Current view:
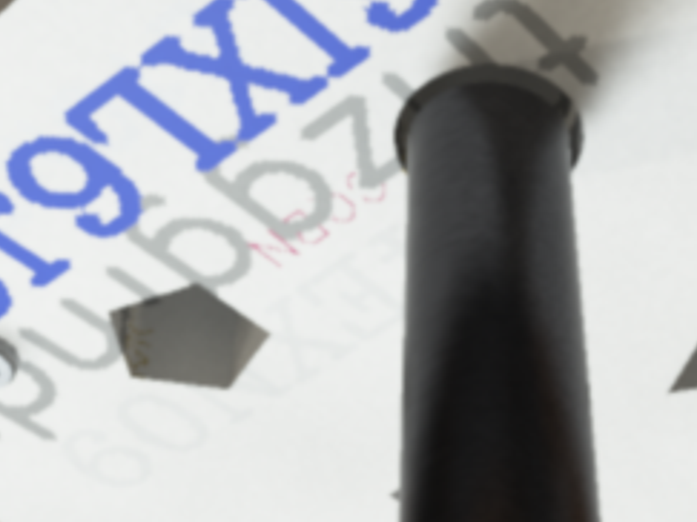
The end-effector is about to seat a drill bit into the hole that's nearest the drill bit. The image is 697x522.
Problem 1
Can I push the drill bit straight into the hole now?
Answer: Yes. It's lined up and straight, so guide it straight in.
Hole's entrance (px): (489, 139)
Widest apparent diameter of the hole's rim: 191 px
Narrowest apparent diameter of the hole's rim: 146 px
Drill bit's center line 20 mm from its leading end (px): (494, 316)
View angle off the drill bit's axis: 39 deg
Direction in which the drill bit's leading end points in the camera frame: [-0.12, -0.68, 0.72]

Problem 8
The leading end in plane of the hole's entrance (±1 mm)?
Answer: Yes
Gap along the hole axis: 0 mm
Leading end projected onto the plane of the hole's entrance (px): (488, 134)
